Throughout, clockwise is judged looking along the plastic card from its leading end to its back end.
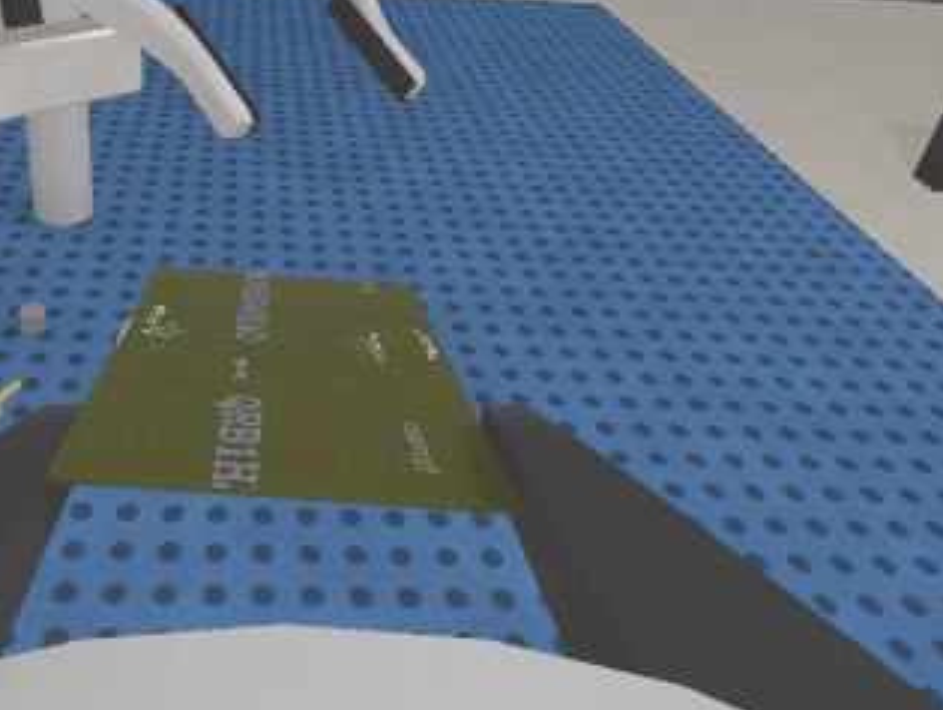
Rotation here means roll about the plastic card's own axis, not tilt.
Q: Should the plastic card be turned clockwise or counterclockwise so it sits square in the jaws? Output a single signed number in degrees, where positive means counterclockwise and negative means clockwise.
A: -4.4
